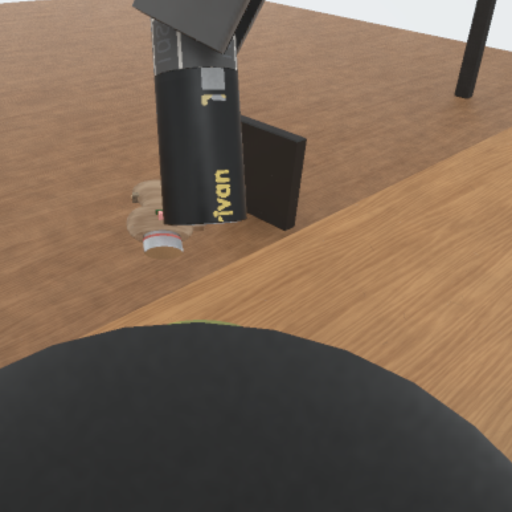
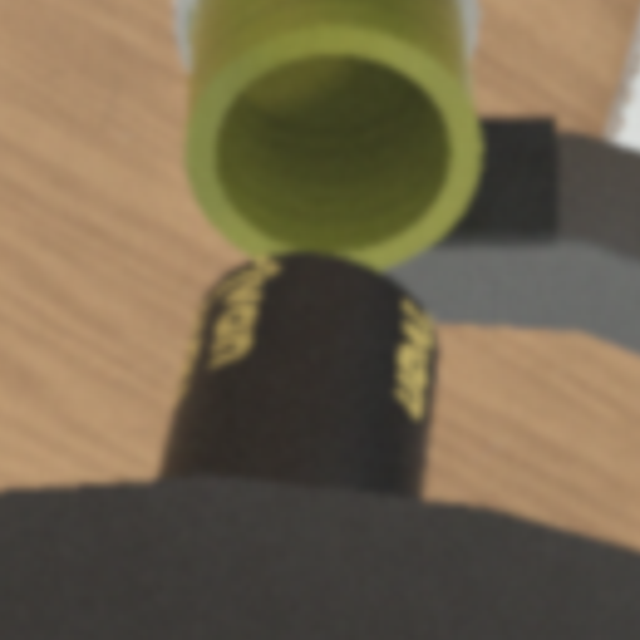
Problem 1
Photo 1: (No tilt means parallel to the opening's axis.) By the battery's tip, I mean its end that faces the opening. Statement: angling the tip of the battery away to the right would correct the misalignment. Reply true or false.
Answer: false
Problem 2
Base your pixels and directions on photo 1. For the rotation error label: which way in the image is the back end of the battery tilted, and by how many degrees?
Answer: Left, 4°
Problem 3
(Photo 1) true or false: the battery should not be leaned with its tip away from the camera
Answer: false
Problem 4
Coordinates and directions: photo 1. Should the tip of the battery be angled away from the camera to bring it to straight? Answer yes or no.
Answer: yes
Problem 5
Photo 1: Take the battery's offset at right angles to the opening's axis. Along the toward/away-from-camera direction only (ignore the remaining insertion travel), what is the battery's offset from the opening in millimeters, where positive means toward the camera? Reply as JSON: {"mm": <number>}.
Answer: {"mm": -1.8}
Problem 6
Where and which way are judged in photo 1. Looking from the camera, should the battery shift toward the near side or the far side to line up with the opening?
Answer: Near side
